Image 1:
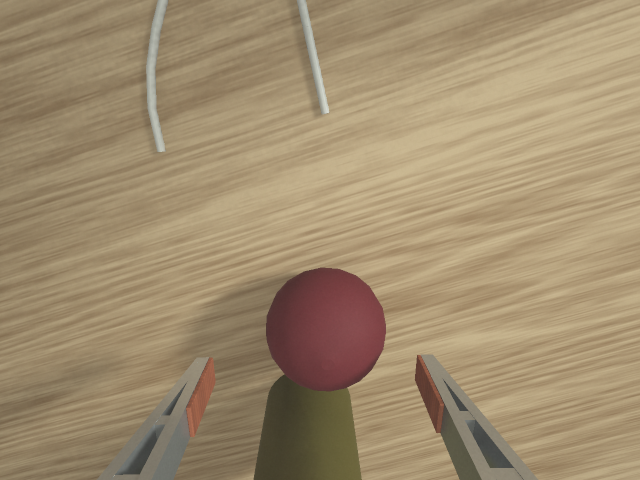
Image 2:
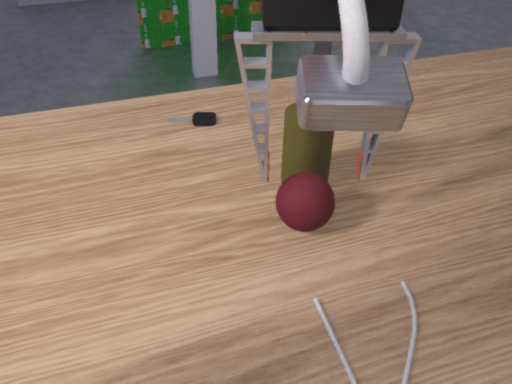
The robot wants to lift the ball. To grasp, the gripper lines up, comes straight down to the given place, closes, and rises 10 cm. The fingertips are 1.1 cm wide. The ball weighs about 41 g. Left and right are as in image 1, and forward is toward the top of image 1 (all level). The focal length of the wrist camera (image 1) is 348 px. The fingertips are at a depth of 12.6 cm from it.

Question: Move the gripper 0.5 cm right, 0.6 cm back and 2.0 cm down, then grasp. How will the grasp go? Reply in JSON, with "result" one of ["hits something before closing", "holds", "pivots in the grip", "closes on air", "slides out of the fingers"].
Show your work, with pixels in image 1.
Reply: Open fingertips: [239, 351] and [412, 349]
Their height above the table: 3.0 cm
Way in: clear.
The fingers overlap it by 2.1 cm from their tips.
Width at the pads: 4.8 cm
Once gripped, the pads press on it about 15° from head-on.
Weight: about 41 g
Center of mass: [325, 326], 0.9 cm horizontally from the middle of where it's gripped
The pads can hold that.
Answer: {"result": "holds"}

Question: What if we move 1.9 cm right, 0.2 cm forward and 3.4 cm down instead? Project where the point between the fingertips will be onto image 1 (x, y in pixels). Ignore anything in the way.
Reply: [356, 316]

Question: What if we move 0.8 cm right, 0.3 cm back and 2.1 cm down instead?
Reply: [335, 341]

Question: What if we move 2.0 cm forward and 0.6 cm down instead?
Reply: [316, 313]

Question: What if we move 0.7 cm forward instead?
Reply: [315, 351]
